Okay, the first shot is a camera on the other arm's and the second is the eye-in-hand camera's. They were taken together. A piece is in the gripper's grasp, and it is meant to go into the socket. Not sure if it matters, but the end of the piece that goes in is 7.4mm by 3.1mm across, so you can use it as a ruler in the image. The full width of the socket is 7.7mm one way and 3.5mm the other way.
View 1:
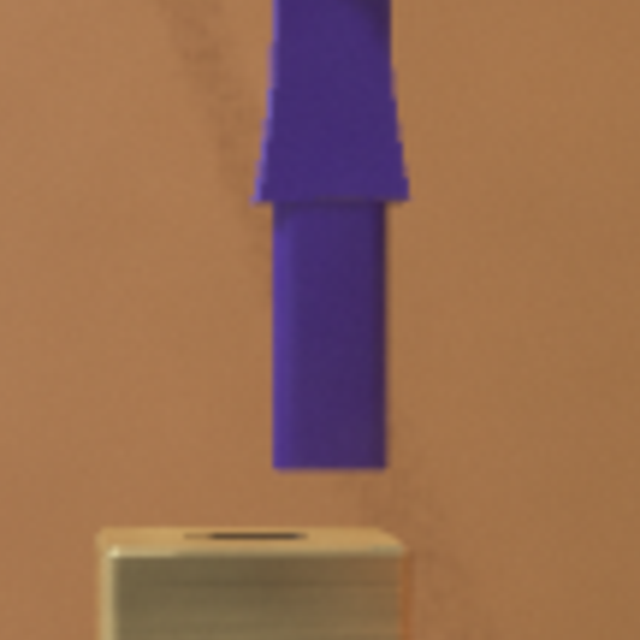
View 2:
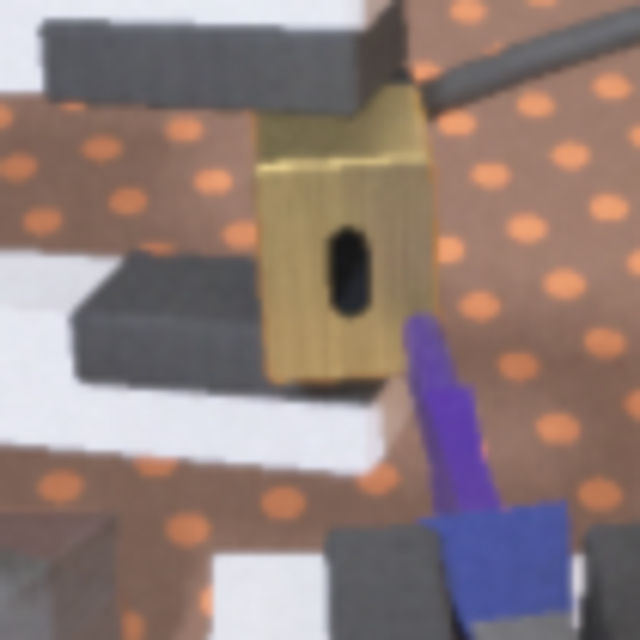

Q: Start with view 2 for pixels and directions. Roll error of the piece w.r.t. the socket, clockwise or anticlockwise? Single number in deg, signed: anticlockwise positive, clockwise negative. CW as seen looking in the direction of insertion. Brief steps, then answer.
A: Across its tip, its midline runs from [404, 358] to [444, 353]
Matched to the socket, that would run from [404, 357] to [444, 353]
So it's rolled about 2° anticlockwise
=> +2

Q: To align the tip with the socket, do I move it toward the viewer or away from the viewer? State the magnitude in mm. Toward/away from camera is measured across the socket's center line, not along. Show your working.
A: View 2: tip at [424, 355], socket at [349, 272]
View 1: tip at [330, 470], socket at [247, 537]
Let g be the gap along the axis, d the offset away from view 2's camera, and s the offset to the right in view 2
s ≈ 4.8 mm
In view 2 it looks 7.0 mm out along the axis: 0.37 g + 0.93 d - 0.03 s = 7.0
In view 1 it looks 4.2 mm out along the axis: 1.0 g + 0.02 d + 0.09 s = 4.2
Solving: g = 3.6 mm, d = 6.2 mm
=> Toward, 6.2 mm

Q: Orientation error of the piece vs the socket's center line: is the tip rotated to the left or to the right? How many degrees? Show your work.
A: Tip at [424, 355]
30 mm back along its center line: [477, 532]
If it were straight, that would be at [455, 535]
The difference has a component of 22.2 px to the right
At about 15.03 px/mm, that's 22.2 / 15.03 = 1.5 mm
Its tail end leans asin(1.5 / 30) = 3° that way, so its tip points to the left
=> Left, 3°
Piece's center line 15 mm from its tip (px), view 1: [330, 231]
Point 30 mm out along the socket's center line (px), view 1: [249, 38]
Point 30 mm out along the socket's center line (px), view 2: [368, 438]
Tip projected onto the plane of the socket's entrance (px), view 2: [420, 336]
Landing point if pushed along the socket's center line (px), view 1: [330, 528]
